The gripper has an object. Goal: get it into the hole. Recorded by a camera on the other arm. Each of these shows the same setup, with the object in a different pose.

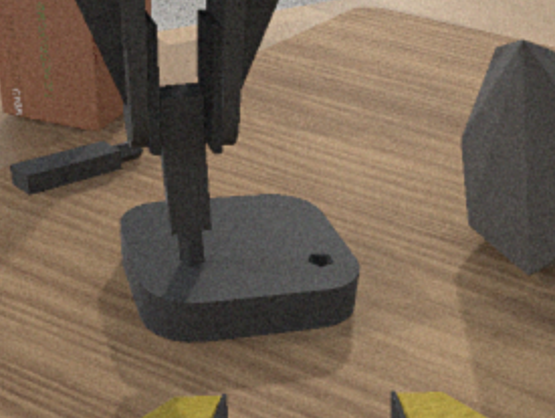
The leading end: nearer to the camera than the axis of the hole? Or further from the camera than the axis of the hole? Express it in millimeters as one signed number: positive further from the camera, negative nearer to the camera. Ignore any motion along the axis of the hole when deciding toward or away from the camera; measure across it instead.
-4.7
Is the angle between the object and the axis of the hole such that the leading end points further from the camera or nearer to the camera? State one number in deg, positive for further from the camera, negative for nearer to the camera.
6.5
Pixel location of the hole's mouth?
(320, 259)
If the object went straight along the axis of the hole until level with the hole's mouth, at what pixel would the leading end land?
(193, 261)

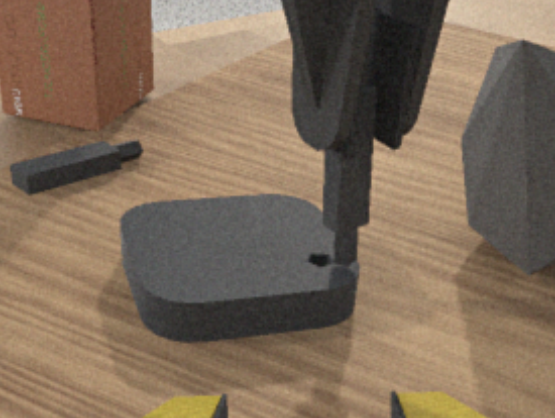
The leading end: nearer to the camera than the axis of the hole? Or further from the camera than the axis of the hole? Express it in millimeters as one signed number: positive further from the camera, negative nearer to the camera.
-1.7
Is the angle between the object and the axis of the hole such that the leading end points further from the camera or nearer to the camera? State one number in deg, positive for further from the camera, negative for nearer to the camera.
1.6
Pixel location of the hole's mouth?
(320, 259)
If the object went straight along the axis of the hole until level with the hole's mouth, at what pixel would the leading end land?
(343, 265)

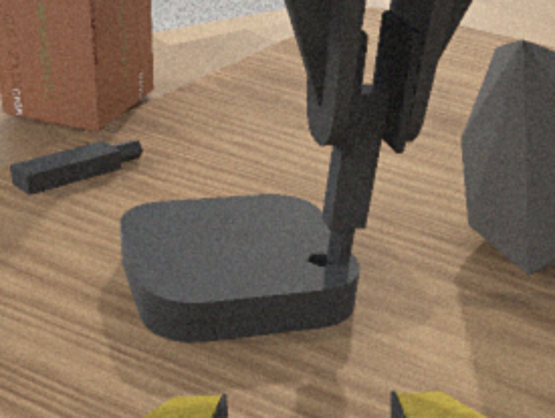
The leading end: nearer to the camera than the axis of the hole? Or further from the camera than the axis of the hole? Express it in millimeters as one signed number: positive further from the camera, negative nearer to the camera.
0.6
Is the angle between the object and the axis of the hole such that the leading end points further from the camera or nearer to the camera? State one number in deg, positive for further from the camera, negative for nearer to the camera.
-0.6
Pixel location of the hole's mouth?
(320, 259)
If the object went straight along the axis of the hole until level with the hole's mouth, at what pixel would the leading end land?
(337, 260)

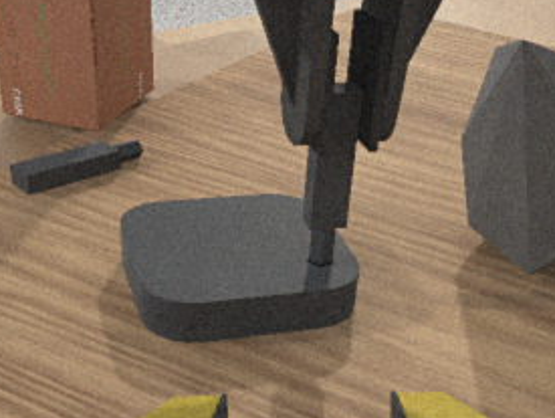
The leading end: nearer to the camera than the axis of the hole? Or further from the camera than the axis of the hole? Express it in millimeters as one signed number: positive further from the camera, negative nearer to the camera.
0.0
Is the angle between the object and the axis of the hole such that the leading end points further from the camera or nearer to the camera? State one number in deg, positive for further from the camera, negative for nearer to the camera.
0.0
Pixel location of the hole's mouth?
(320, 259)
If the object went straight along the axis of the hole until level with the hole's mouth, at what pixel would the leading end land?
(320, 259)

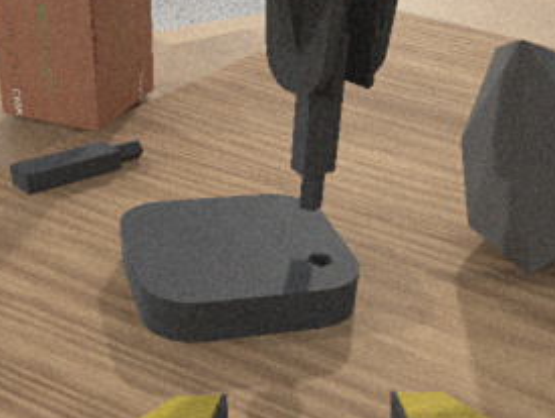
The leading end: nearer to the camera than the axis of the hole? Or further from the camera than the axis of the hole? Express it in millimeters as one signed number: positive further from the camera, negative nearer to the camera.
11.3
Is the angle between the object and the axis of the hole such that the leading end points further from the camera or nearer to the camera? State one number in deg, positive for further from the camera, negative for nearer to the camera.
0.0
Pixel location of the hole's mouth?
(320, 259)
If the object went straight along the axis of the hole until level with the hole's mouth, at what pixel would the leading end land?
(306, 235)

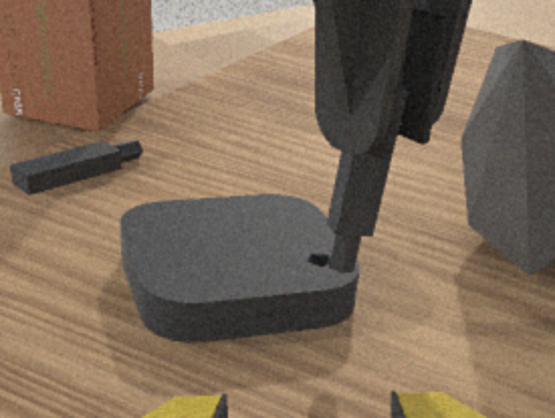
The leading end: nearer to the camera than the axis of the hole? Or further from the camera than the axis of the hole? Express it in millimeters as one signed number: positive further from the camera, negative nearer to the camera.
-11.7
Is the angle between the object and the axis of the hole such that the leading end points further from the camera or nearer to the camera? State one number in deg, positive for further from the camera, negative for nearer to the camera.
-3.9
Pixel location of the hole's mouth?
(320, 259)
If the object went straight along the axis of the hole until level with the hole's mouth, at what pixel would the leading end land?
(338, 287)

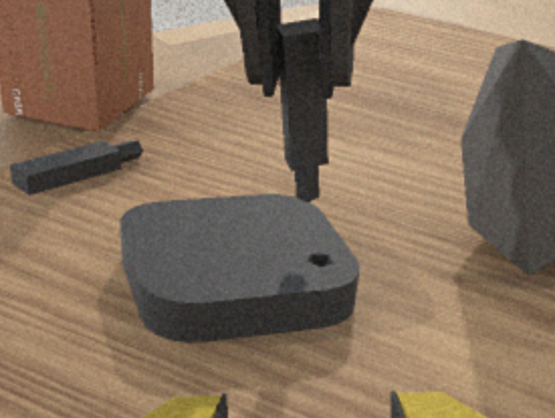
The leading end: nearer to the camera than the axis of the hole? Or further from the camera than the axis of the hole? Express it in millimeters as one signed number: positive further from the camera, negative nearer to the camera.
10.7
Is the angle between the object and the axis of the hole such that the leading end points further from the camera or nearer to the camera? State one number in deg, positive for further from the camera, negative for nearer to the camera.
9.3
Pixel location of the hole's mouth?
(320, 259)
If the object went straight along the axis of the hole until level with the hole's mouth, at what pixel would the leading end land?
(304, 236)

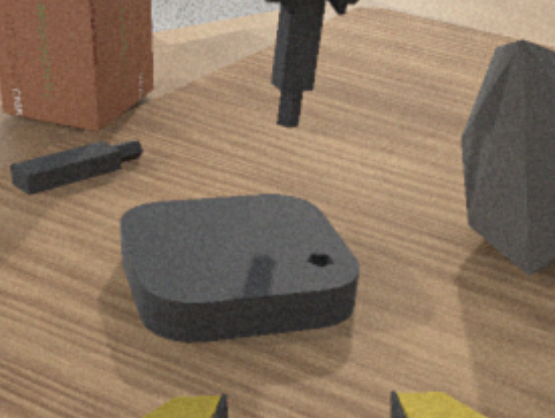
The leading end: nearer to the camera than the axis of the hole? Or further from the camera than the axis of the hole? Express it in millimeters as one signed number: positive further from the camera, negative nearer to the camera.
33.1
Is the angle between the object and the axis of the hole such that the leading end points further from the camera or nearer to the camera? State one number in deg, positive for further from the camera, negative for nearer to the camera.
-1.3
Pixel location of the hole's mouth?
(320, 259)
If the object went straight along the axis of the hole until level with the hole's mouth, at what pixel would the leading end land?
(282, 194)
